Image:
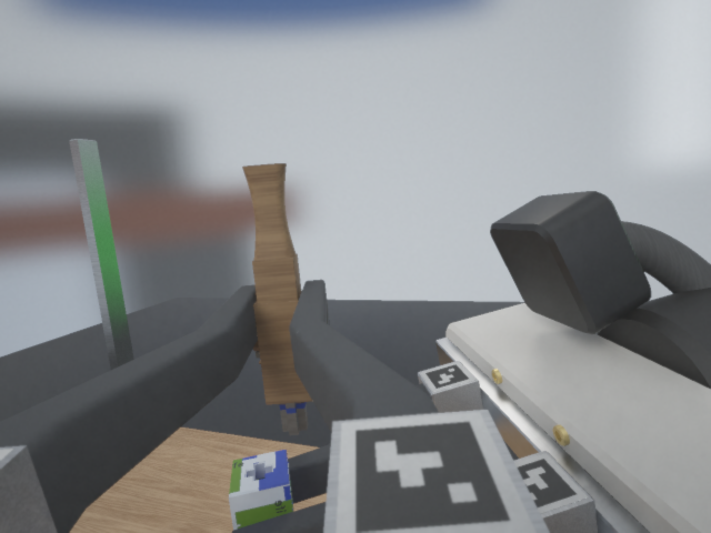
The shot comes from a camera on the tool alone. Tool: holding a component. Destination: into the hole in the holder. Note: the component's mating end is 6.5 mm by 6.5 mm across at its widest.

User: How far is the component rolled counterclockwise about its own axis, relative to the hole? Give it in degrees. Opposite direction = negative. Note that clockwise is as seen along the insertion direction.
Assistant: -13
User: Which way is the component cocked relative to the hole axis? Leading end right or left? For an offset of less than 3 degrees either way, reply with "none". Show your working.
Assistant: Leading end at (295, 428)
50 mm back along its center line: (273, 243)
If it were straight, that would be at (273, 243)
The difference has a component of 0.0 px right
At about 4.16 px/mm, that's 0.0 / 4.16 = 0.0 mm
Its tail end leans asin(0.0 / 50) = 0° that way
Answer: none
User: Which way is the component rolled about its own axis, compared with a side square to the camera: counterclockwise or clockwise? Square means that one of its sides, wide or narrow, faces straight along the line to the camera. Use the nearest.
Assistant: Clockwise
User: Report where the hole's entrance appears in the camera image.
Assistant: (259, 470)
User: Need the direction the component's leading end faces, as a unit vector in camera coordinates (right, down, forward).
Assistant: [0.08, 0.98, 0.18]
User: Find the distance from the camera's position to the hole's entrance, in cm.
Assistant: 12.8 cm
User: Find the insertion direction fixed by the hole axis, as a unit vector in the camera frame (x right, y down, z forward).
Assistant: [0.08, 0.98, 0.18]
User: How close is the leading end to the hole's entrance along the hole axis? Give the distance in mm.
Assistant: 10.9 mm
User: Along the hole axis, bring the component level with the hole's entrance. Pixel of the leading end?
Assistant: (300, 465)
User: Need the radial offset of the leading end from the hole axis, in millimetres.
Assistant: 10.9 mm
